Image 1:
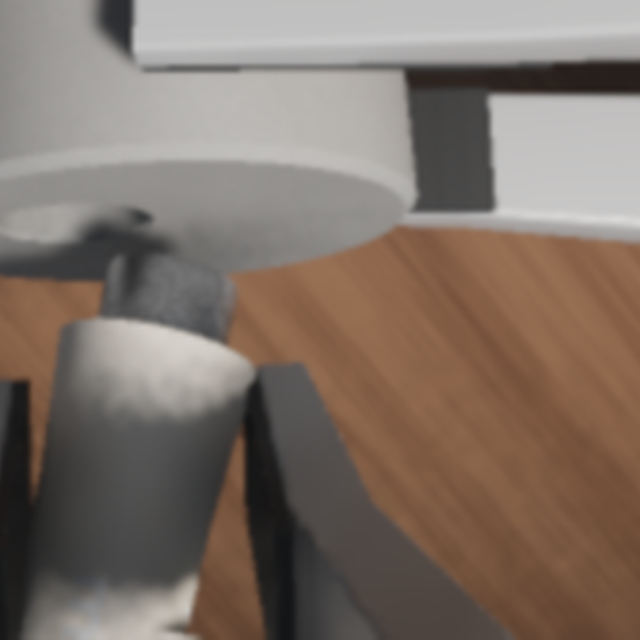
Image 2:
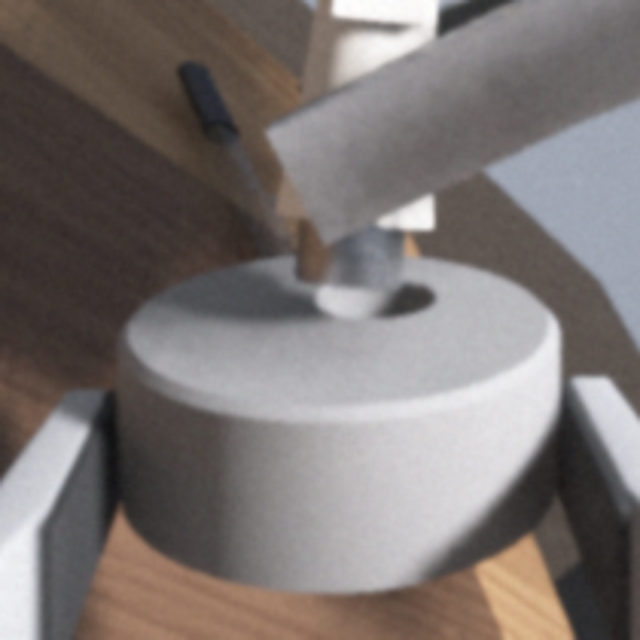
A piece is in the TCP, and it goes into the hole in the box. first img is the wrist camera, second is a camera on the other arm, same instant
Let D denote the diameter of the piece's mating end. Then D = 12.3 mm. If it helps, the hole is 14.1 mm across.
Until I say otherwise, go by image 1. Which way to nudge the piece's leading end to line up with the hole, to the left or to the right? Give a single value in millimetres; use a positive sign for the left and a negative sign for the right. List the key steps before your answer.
Tip at [174, 276], hole at [73, 223]
Gap along the axis ≈ 4.6 mm
Pushed straight in, it lands at [172, 225]
Its miss has a component of 98.8 px to the right
Scale that way ≈ 10.76 px/mm
Offset = 98.8 / 10.76 = 9.2 mm
=> 9.2
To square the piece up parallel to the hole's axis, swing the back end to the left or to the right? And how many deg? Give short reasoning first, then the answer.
Tip at [174, 276]
20 mm back along its center line: [124, 504]
If it were straight, that would be at [183, 512]
The difference has a component of 58.7 px to the left
At about 11.56 px/mm, that's 58.7 / 11.56 = 5.1 mm
Its back end leans asin(5.1 / 20) = 15° that way, so its tip points to the right
=> right, 15°
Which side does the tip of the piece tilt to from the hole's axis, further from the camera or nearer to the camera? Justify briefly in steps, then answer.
If it were straight, the piece would be seen about 79° from end-on
It's seen about 74° from end-on
Its back end leans 79 - 74 = 5° nearer to the camera, so its tip points further from the camera
=> further
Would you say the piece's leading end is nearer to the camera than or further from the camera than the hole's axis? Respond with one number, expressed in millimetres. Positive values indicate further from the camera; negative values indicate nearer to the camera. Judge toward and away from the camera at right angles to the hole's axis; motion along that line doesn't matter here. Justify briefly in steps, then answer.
Image 1: tip at [174, 276], hole at [73, 223]
Image 2: tip at [347, 284], hole at [375, 297]
Let g be the gap along the axis, d the offset away from image 1's camera, and s the offset to the right in image 1
s ≈ 9.2 mm
In image 1 it looks 5.0 mm out along the axis: 0.97 g + 0.23 d - 0.01 s = 5.0
In image 2 it looks -3.2 mm across the axis (right is positive): -1.0 d - 0.07 s = -3.2
Solving: g = 4.6 mm, d = 2.6 mm
=> 2.6
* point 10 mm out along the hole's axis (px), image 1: [74, 336]
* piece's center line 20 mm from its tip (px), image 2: [365, 108]
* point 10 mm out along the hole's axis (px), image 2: [376, 215]
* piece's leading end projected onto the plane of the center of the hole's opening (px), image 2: [347, 324]
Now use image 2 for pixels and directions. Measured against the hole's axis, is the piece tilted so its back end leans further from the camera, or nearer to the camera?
further
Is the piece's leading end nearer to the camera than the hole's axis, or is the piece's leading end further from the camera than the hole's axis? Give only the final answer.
nearer
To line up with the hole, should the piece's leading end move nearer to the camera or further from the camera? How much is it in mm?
further, 8.9 mm
